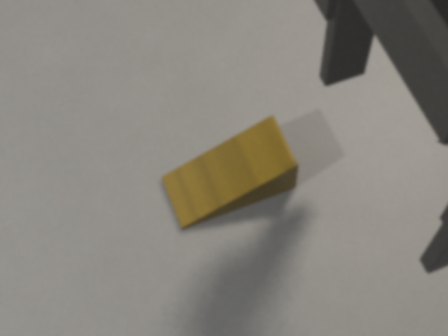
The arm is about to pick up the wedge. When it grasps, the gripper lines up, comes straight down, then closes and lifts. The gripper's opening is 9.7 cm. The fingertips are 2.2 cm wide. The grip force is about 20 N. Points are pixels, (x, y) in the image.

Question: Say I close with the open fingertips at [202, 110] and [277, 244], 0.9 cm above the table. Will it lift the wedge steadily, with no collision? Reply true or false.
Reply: true
